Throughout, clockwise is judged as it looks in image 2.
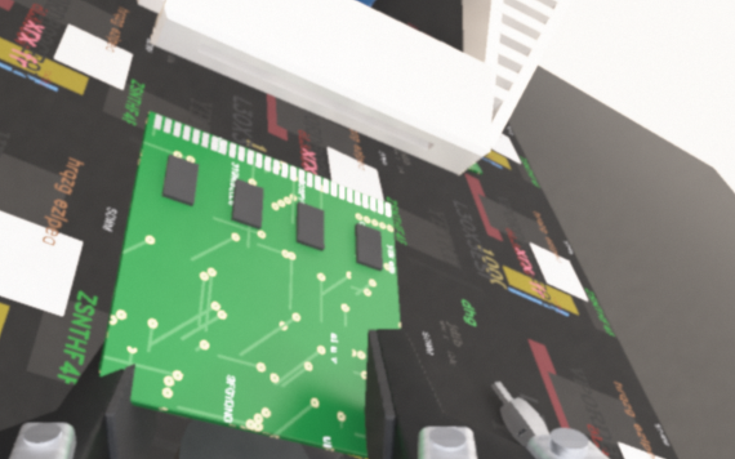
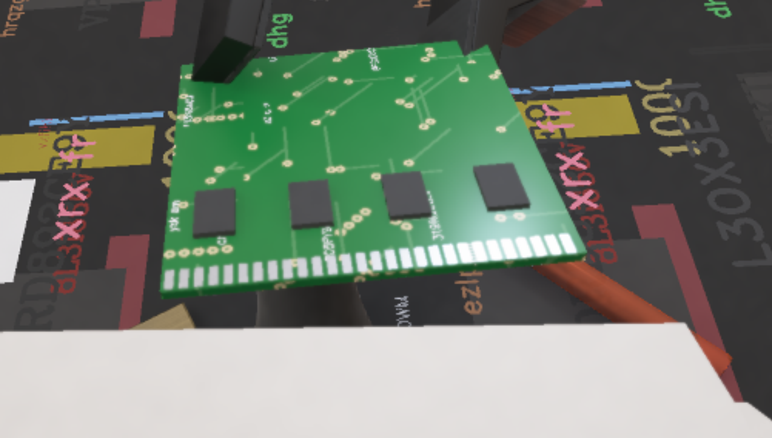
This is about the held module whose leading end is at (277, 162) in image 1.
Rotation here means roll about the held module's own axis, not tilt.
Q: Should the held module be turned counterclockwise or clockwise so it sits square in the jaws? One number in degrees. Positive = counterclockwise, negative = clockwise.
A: -29
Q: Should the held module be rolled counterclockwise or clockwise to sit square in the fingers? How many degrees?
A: Clockwise, 29°
